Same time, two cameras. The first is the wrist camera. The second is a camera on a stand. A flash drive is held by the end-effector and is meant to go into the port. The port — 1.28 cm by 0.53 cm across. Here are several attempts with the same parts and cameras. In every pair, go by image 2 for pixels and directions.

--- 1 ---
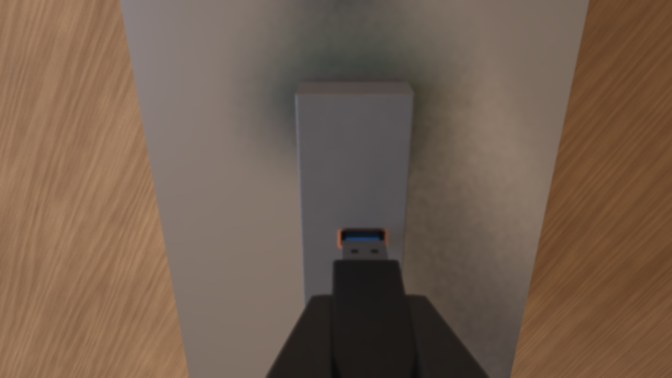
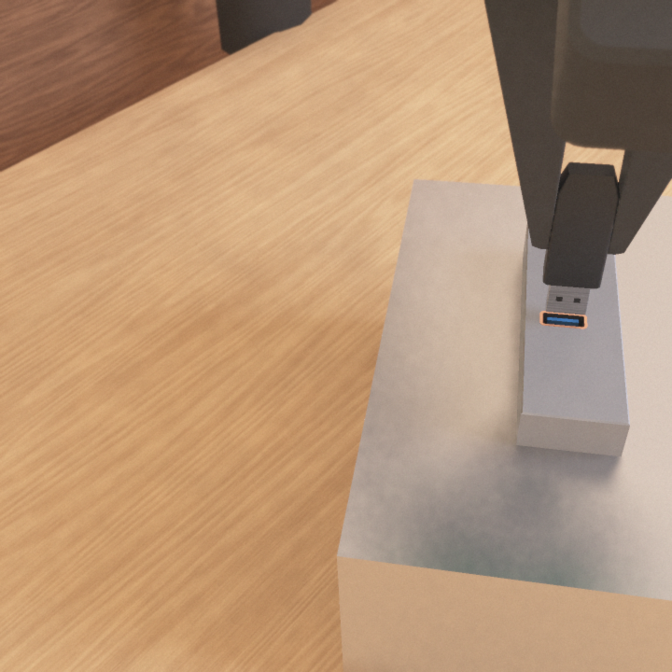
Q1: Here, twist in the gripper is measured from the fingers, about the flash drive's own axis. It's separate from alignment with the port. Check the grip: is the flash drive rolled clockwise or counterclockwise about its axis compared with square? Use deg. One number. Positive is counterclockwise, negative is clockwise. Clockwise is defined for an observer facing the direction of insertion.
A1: 0.0
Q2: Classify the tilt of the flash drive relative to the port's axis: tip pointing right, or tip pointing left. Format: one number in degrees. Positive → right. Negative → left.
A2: 0.0
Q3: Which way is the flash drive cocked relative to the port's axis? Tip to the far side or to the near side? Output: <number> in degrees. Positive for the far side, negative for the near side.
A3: 0.0

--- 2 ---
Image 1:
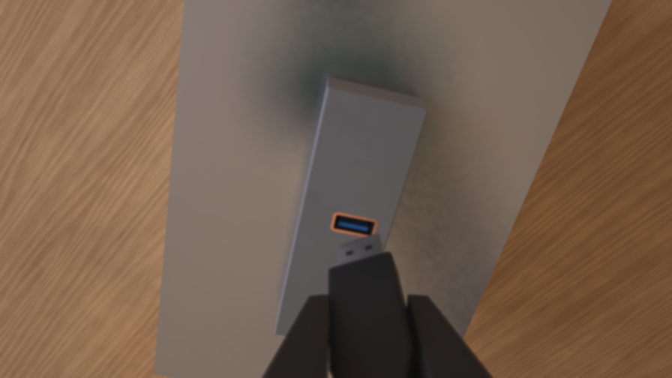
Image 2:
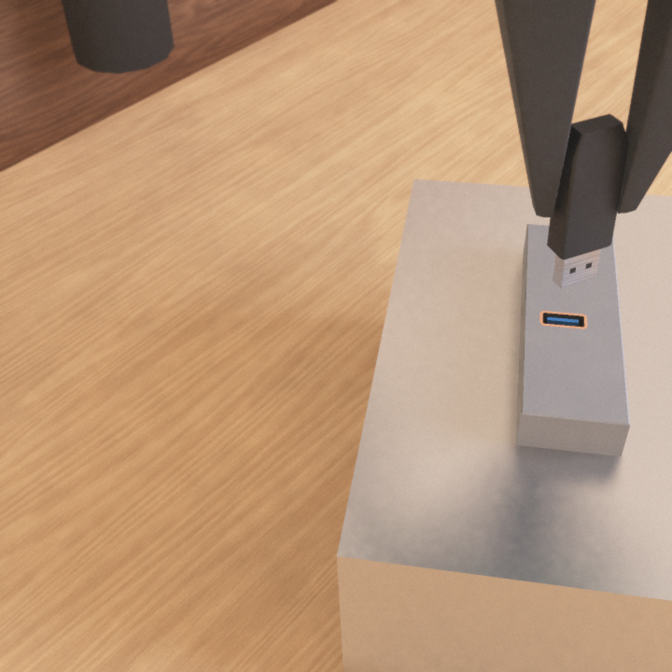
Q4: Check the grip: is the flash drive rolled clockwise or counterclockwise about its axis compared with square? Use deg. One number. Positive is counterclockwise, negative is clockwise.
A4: 18.5
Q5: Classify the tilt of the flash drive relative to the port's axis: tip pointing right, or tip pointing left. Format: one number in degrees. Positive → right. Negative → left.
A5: 2.0
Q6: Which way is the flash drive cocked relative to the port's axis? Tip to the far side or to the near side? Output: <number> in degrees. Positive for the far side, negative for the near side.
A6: -0.8

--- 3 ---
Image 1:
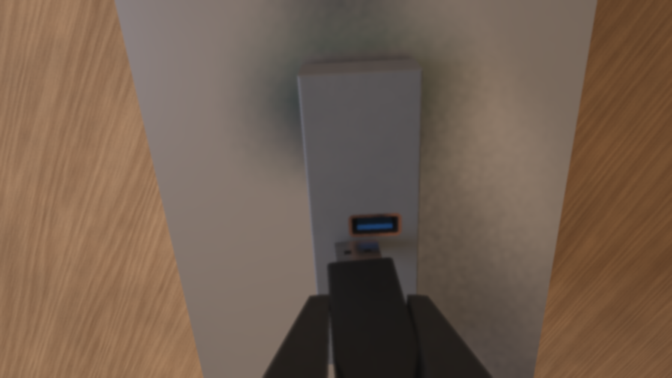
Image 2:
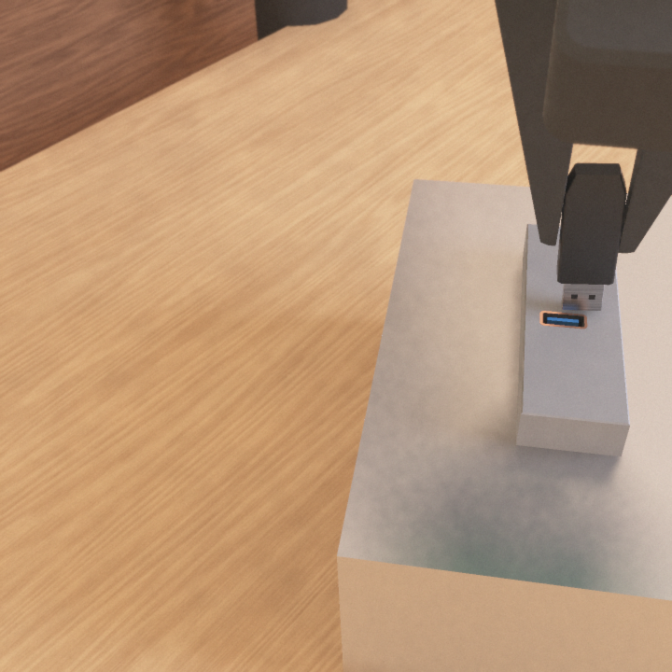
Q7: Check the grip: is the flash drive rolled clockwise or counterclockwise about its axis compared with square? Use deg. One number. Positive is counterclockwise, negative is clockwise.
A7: 3.9
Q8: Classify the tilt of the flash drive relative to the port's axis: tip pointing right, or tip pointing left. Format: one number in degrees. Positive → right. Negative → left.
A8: 3.4

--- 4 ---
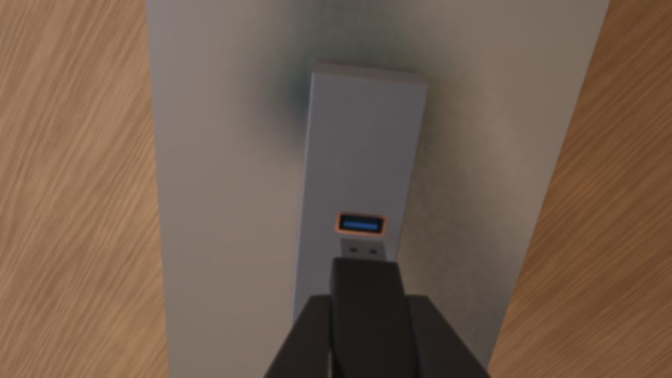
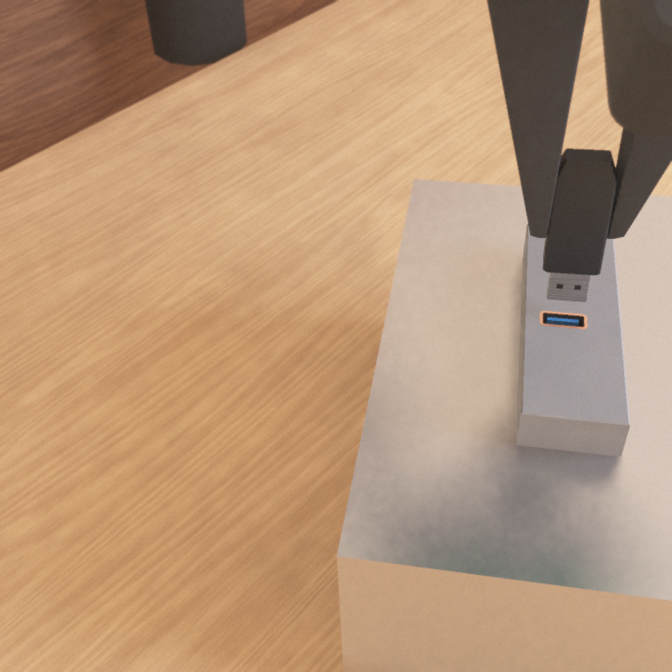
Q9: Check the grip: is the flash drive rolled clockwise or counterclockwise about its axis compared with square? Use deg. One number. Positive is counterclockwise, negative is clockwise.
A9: -6.7
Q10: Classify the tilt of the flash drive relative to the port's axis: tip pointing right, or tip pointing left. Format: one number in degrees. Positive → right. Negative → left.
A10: 1.3
